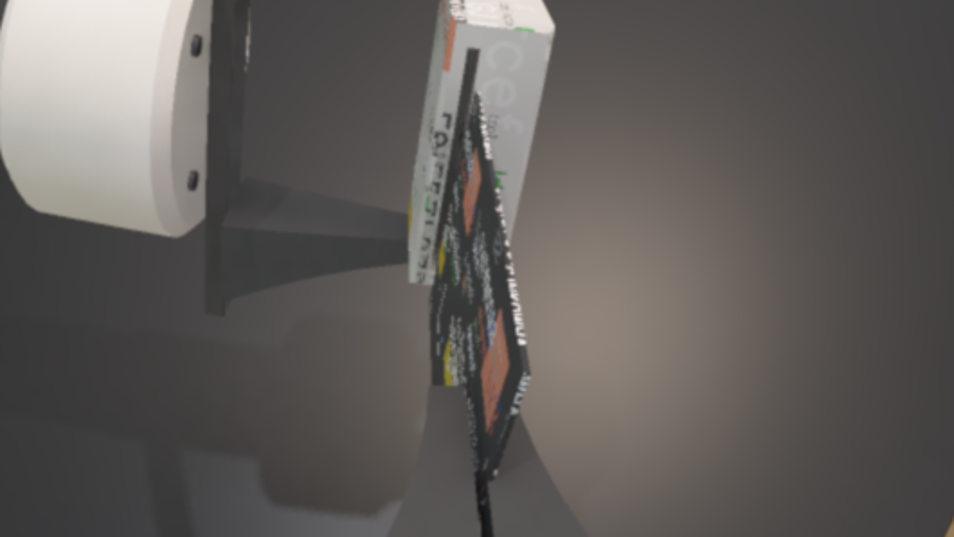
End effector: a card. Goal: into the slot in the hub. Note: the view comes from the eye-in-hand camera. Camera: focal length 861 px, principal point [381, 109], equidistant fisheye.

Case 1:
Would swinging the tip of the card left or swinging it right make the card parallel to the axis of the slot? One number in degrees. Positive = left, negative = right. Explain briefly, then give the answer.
Tip at [452, 202]
50 mm back along its center line: [465, 351]
If it were straight, that would be at [465, 351]
The difference has a component of 0.0 px right
At about 5.88 px/mm, that's 0.0 / 5.88 = 0.0 mm
Its rear end leans asin(0.0 / 50) = 0° that way
=> 0
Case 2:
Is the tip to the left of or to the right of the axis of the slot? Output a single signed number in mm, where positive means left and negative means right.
0.9
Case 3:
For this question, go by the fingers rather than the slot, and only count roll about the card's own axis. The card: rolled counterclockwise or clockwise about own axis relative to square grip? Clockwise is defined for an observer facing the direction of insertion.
clockwise
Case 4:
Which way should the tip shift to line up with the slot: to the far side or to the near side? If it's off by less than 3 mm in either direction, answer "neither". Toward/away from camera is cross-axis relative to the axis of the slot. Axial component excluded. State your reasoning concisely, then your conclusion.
Tip at [452, 202], slot at [453, 168]
Gap along the axis ≈ 1.9 mm
Pushed straight in, it lands at [452, 198]
Its miss has a component of 30.0 px to the far side
Scale that way ≈ 3.98 px/mm
Offset = 30.0 / 3.98 = 7.5 mm
=> near side
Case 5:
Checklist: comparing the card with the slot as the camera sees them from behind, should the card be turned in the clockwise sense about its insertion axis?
No
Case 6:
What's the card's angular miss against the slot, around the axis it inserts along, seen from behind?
2 degrees clockwise
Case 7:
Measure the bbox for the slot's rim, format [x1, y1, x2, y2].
[429, 47, 480, 273]
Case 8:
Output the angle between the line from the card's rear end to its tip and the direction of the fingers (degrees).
0°
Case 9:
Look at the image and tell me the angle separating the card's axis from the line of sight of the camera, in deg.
31°
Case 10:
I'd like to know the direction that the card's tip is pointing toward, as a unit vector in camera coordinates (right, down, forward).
[0.03, -0.41, 0.91]
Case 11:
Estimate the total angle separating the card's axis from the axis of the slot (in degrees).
0°
